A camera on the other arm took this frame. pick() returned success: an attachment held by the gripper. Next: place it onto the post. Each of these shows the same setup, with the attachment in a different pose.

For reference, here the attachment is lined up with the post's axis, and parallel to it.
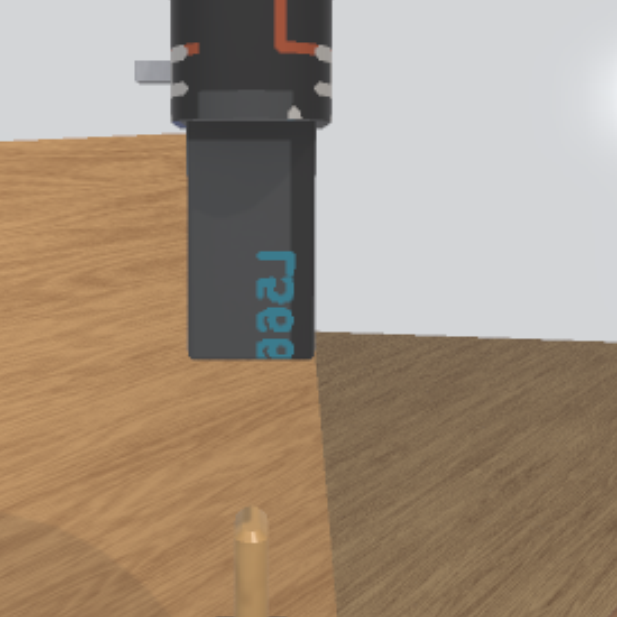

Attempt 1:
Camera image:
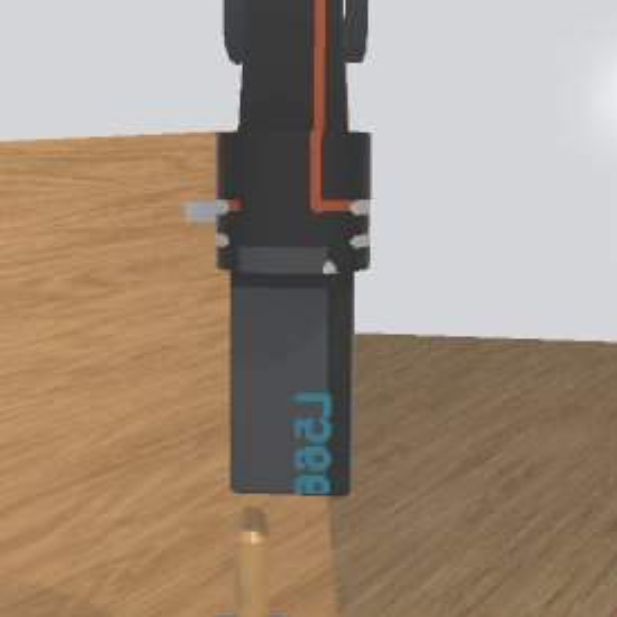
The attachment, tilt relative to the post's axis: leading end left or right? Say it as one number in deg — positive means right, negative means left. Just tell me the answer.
0.0
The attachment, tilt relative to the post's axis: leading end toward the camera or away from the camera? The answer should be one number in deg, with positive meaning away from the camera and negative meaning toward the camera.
0.0
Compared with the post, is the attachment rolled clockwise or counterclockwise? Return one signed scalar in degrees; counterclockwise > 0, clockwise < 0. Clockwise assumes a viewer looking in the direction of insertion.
-6.4
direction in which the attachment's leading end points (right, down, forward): [0.00, 0.99, 0.10]
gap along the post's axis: 4 mm

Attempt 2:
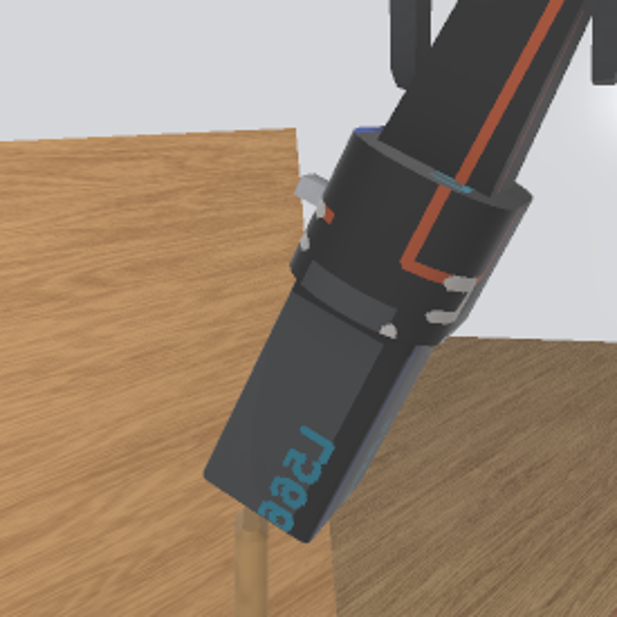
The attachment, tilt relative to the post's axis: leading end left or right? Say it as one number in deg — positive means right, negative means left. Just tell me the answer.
-24.0
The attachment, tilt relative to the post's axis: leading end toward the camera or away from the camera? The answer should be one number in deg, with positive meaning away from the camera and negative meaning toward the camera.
13.6
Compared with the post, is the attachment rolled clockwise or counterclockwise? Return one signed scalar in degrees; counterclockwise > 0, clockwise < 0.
-21.4
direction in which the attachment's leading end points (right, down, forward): [-0.40, 0.86, 0.31]
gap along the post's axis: 5 mm

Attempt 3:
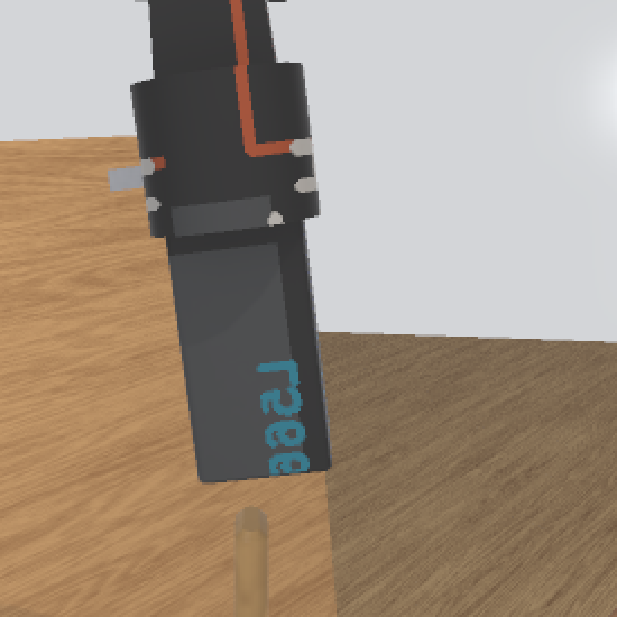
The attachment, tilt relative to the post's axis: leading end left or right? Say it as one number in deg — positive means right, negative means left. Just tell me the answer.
7.2
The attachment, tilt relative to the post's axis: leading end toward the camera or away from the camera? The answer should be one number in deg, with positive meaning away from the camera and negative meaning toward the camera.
0.9
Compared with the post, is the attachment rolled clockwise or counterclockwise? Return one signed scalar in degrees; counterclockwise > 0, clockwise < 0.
-3.2
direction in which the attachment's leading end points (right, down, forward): [0.13, 0.99, 0.12]
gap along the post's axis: 9 mm
